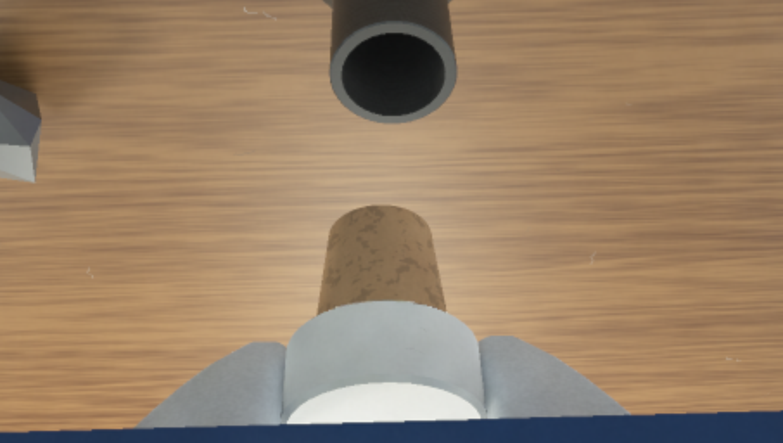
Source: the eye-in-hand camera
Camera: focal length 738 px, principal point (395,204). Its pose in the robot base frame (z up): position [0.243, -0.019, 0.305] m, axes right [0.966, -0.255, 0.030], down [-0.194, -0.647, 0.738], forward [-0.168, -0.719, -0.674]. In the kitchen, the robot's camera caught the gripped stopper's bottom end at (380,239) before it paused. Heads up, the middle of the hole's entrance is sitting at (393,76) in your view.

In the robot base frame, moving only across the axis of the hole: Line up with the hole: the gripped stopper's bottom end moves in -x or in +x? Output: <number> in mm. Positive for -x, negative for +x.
-5.5
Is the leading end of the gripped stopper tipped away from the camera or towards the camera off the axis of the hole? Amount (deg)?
0 degrees
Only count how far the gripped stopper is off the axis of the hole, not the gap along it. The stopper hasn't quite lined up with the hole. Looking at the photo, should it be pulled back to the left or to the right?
It should be pulled back to the right.
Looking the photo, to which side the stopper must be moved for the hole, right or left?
Right
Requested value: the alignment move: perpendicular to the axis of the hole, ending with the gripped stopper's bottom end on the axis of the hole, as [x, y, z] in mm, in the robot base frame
[5.5, 4.7, 0.0]
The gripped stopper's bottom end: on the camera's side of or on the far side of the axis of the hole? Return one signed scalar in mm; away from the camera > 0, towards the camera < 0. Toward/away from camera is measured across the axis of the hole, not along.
5.9
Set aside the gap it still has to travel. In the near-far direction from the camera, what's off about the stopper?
It's too far from the camera.
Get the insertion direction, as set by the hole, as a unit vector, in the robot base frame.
[0.00, 0.00, -1.00]
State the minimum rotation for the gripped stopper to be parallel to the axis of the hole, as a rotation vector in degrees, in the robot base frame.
[0, 0, 0]
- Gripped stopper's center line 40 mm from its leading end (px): (384,417)
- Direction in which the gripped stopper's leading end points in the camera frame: [-0.03, -0.74, 0.67]
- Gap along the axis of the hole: 47.2 mm
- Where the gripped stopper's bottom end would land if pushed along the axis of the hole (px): (377,95)
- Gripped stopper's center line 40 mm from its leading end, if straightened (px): (384,417)
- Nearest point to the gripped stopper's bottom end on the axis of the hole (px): (400,220)
